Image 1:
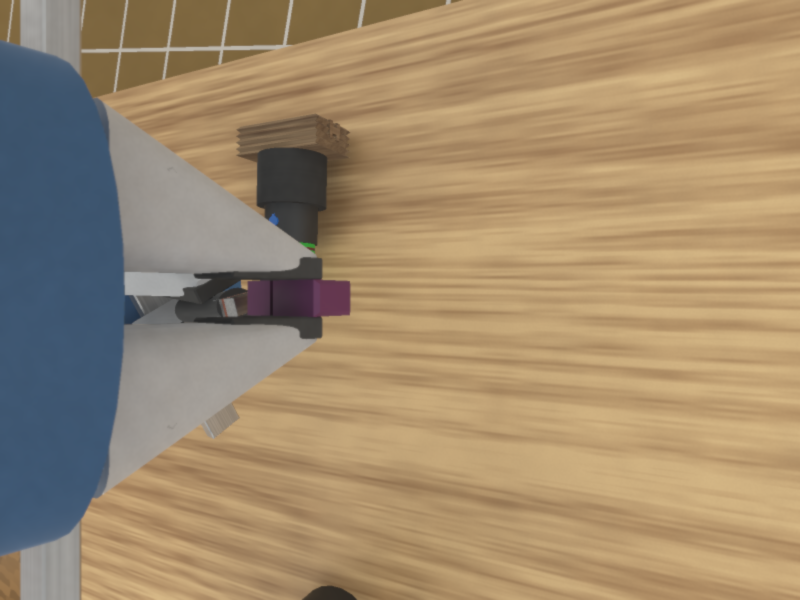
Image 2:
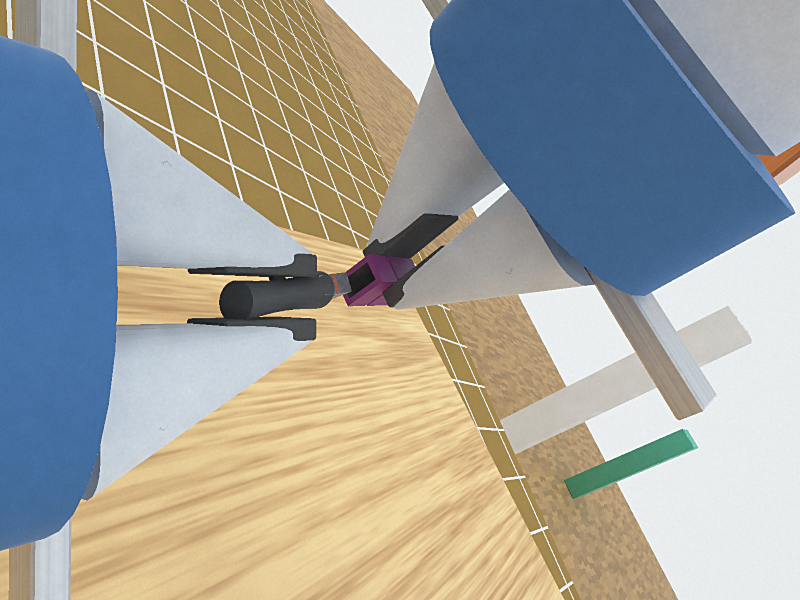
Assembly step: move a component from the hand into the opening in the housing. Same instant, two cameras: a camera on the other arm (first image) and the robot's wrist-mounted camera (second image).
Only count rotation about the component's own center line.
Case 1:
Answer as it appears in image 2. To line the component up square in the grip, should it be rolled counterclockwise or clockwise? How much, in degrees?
17 degrees clockwise

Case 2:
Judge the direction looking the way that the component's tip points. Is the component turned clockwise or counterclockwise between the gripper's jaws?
Counterclockwise

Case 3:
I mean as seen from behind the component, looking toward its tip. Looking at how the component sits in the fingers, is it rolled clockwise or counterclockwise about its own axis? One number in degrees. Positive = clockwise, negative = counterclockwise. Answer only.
-17
